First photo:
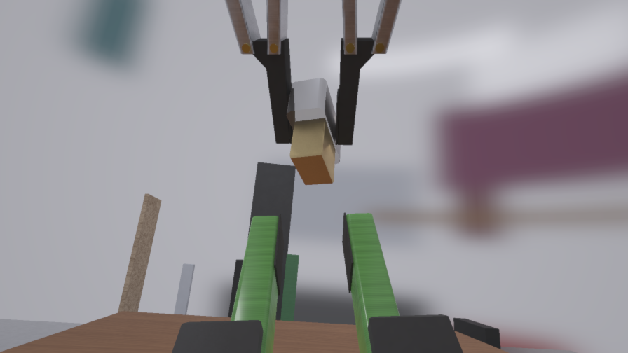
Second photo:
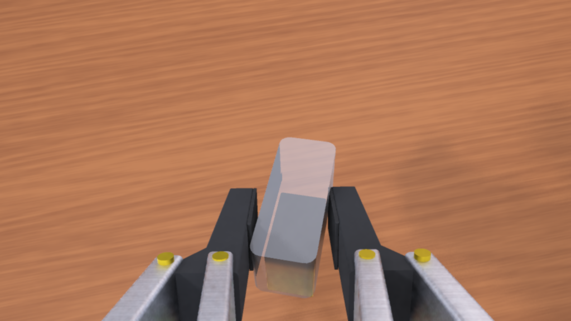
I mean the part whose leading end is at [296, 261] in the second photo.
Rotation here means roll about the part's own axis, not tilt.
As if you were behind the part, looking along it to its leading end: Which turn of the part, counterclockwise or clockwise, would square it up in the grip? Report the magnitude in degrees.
counterclockwise, 12°
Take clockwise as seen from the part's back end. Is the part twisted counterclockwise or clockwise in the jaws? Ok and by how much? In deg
clockwise, 12°
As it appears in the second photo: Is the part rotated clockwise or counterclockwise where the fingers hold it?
clockwise
